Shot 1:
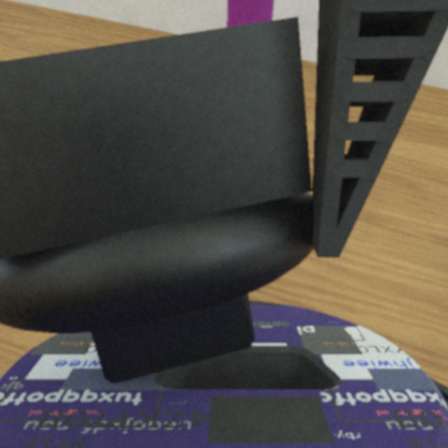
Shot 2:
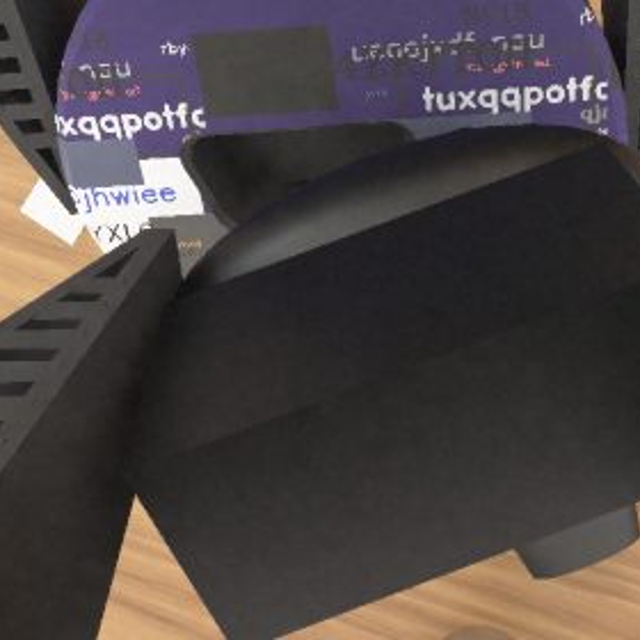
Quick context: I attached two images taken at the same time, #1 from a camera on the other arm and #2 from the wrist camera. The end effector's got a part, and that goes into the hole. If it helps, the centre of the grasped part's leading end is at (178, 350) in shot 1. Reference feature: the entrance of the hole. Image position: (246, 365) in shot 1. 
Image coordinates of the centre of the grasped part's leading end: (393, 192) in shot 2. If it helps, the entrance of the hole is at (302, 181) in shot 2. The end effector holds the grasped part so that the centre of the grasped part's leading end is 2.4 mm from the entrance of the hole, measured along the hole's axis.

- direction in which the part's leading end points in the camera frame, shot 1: [0.15, 0.90, 0.40]
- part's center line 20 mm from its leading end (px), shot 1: (155, 244)
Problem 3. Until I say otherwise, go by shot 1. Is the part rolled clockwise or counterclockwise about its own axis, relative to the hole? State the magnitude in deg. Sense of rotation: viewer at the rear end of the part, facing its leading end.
14° counterclockwise
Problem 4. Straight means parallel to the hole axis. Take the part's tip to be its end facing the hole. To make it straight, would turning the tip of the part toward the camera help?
Yes
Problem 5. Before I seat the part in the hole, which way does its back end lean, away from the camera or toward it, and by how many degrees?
Toward the camera, by 5 degrees.
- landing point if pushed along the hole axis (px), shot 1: (179, 362)
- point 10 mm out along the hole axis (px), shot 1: (247, 313)
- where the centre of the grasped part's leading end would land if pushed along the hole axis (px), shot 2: (394, 182)
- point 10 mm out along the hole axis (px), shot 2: (292, 224)
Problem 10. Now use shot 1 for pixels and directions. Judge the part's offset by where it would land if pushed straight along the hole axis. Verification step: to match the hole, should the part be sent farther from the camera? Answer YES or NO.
NO
